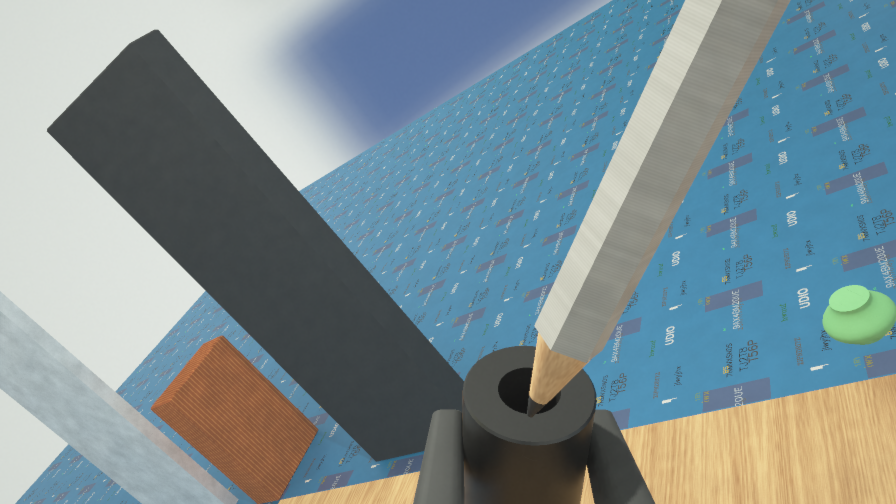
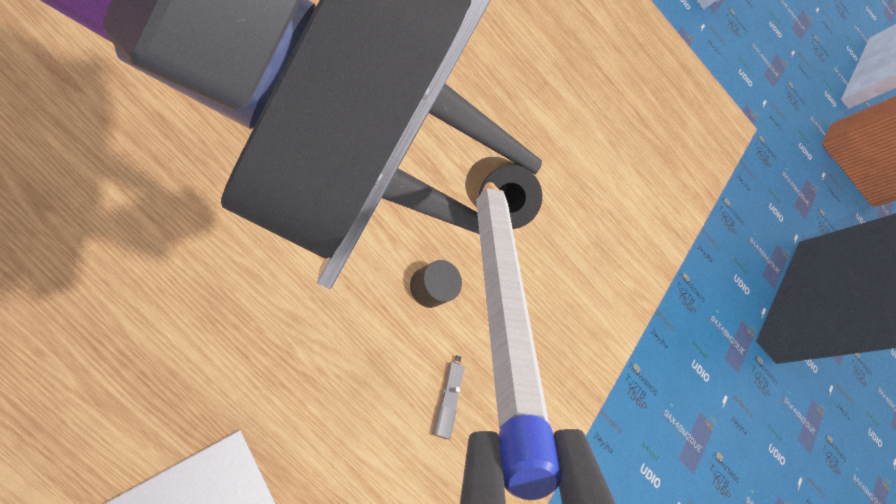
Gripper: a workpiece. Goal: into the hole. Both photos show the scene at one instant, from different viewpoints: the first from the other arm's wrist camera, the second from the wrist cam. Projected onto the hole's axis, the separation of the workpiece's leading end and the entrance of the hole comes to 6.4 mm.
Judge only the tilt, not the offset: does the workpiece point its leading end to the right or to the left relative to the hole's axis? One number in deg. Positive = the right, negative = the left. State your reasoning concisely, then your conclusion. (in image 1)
Leading end at (529, 414)
50 mm back along its center line: (670, 134)
If it were straight, that would be at (553, 129)
The difference has a component of 121.7 px to the right
At about 8.3 px/mm, that's 121.7 / 8.3 = 14.7 mm
Its tail end leans asin(14.7 / 50) = 17° that way, so its leading end points to the left
So: -17
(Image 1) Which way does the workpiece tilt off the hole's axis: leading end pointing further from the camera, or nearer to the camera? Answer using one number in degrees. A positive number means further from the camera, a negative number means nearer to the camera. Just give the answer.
-8
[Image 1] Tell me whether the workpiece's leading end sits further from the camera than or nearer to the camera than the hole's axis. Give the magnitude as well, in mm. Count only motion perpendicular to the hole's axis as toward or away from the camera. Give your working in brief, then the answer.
Image 1: leading end at (529, 414), hole at (529, 390)
Image 2: leading end at (489, 181), hole at (510, 197)
Let g be the gap along the axis, d the offset away from image 1's camera, and s the offset to the right in image 1
s ≈ 0.4 mm
In image 1 it looks -3.9 mm out along the axis: 0.69 g + 0.72 d = -3.9
In image 2 it looks -9.7 mm out along the axis: 0.24 g + 0.97 d - 0.02 s = -9.7
Solving: g = 6.4 mm, d = -11.6 mm
So: Nearer, 11.6 mm
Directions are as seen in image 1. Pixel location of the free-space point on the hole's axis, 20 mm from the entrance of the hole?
(536, 304)
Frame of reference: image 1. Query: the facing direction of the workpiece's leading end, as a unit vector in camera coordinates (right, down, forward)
[-0.30, 0.83, 0.47]
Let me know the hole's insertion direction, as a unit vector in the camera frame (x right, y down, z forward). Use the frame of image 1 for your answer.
[0.01, 0.83, 0.56]
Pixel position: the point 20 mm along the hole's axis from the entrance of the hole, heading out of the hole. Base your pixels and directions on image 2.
(521, 206)
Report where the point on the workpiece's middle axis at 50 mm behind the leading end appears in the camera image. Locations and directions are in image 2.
(499, 253)
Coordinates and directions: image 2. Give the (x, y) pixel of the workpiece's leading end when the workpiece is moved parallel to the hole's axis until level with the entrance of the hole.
(486, 179)
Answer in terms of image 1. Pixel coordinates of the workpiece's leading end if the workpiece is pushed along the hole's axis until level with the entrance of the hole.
(527, 441)
